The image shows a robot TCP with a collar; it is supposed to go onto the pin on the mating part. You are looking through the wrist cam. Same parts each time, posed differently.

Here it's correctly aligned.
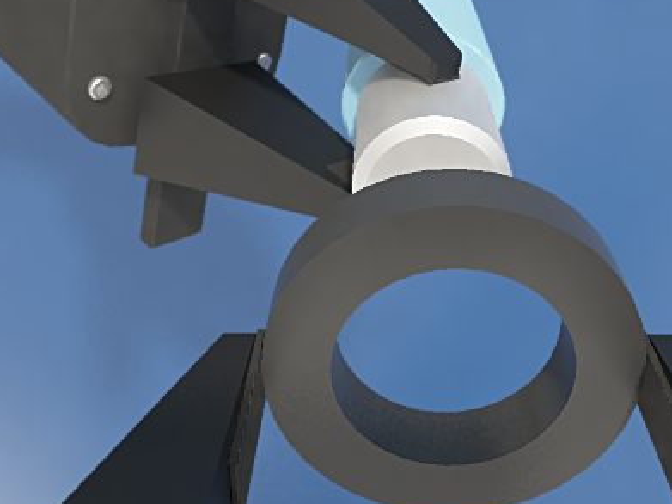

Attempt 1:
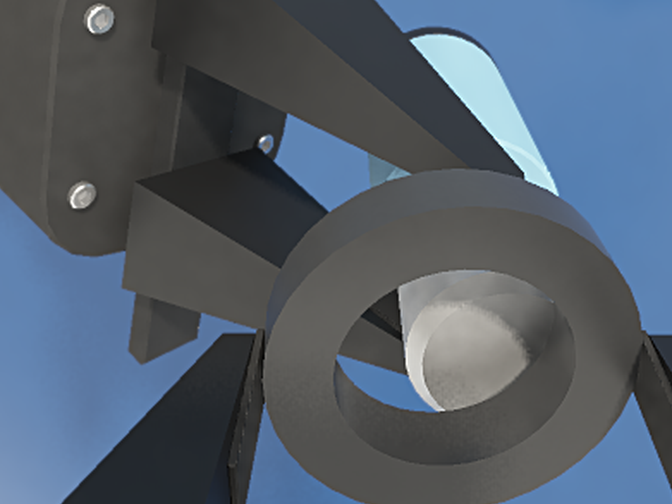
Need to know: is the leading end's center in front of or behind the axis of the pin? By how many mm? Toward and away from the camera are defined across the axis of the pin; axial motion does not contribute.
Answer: 10.3 mm in front
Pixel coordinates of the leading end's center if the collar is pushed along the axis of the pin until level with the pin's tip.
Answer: (440, 307)
